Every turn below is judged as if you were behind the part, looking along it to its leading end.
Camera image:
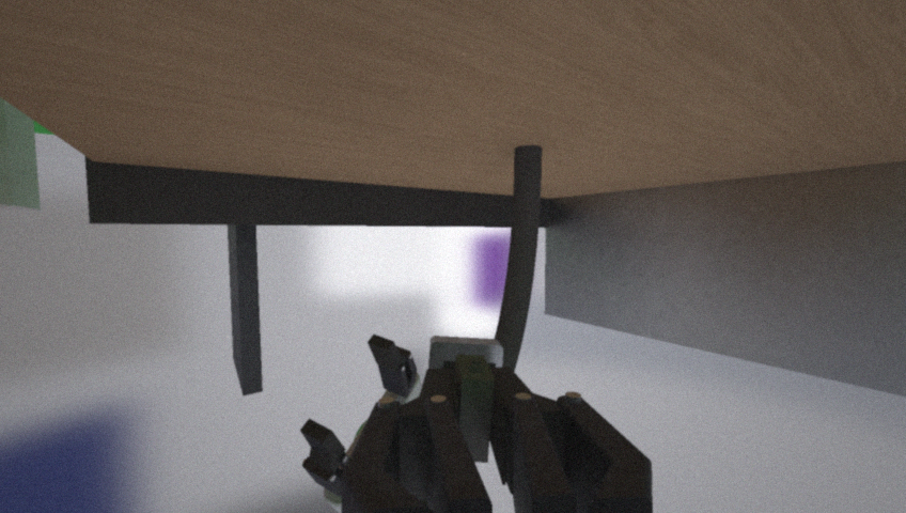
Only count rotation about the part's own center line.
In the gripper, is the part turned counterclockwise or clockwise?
Clockwise

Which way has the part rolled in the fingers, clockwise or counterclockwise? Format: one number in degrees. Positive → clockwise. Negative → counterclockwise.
4.4
